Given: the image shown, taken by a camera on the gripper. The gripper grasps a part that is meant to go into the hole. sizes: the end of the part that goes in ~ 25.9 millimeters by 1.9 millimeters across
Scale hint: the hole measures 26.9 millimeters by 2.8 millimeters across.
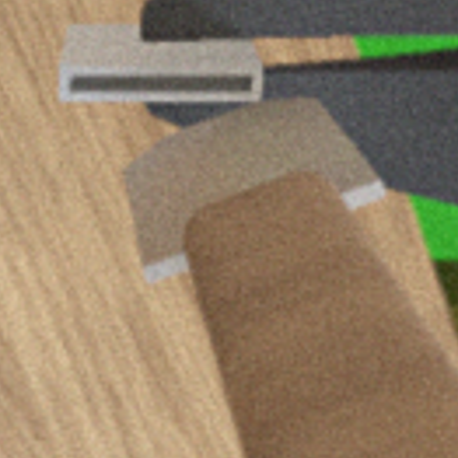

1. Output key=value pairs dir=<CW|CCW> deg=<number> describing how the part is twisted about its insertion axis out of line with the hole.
dir=CCW deg=21

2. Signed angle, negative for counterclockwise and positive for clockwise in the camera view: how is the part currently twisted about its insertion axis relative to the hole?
-21°

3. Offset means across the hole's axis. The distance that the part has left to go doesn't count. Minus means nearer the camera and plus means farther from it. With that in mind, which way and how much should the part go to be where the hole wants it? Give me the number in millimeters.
-1.3 mm

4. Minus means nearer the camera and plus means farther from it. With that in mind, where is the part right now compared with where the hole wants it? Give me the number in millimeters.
+1.3 mm

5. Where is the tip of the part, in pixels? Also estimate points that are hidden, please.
[212, 121]

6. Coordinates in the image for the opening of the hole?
[160, 83]

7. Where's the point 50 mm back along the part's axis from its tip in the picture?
[282, 271]

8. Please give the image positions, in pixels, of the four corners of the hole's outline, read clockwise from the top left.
[68, 74], [252, 74], [252, 93], [68, 92]

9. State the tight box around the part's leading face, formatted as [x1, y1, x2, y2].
[165, 101, 259, 142]

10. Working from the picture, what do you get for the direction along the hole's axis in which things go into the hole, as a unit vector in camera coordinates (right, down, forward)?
[0.00, -0.31, 0.95]

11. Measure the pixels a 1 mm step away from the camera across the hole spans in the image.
6.6

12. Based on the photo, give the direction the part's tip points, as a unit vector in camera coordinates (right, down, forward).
[-0.07, -0.30, 0.95]

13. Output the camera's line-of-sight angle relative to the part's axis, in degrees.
18°

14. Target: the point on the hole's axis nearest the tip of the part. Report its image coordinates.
[164, 120]

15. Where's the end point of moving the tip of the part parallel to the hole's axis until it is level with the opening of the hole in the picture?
[204, 85]
